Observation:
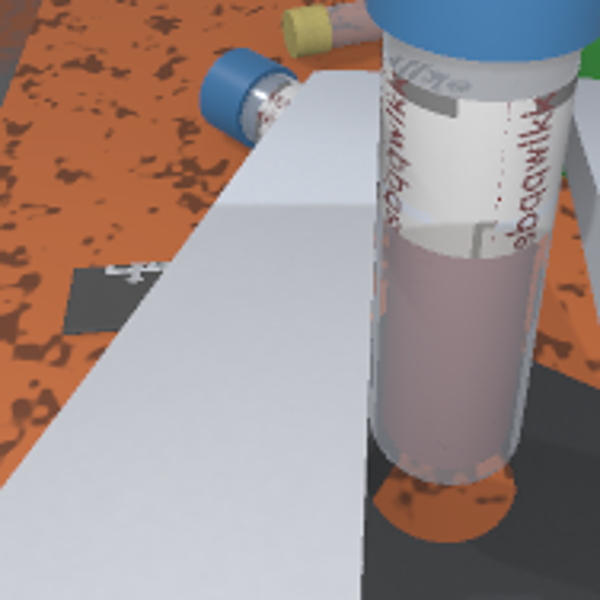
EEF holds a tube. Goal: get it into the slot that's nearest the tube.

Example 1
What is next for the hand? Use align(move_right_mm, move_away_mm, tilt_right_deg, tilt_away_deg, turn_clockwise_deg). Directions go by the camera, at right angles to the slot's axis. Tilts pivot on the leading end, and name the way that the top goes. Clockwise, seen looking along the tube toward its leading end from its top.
align(0.0, 0.3, 0, 0, 0)

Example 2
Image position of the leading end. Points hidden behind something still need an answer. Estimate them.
x=444, y=423

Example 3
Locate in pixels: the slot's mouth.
x=440, y=471

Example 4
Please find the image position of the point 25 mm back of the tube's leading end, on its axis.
x=460, y=258

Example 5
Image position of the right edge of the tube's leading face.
x=511, y=433

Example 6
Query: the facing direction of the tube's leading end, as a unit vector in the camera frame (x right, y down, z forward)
[-0.02, 0.86, 0.51]

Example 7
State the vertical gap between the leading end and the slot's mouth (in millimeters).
9.0

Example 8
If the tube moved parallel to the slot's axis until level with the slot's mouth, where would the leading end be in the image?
x=439, y=473
